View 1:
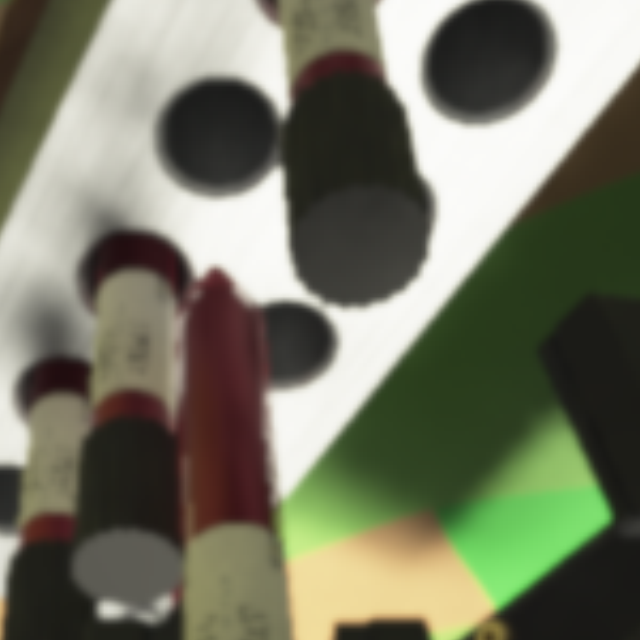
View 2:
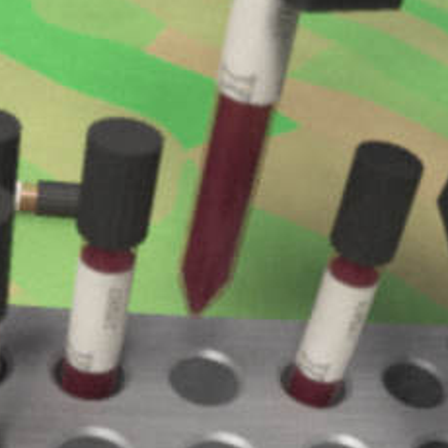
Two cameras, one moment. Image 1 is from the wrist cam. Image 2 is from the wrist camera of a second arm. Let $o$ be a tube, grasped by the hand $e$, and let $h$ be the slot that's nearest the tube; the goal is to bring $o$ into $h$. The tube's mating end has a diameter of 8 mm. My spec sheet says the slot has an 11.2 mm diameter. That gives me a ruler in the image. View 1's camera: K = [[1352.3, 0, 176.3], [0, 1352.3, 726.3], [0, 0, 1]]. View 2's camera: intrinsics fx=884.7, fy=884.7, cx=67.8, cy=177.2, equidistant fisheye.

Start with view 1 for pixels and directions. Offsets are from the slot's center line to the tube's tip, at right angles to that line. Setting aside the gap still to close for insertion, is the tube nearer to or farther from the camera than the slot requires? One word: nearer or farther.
farther

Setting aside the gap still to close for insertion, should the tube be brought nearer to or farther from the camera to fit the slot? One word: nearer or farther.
nearer

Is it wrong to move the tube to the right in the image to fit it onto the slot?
No

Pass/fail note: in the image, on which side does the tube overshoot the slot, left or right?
Left

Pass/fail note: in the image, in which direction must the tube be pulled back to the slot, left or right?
Right
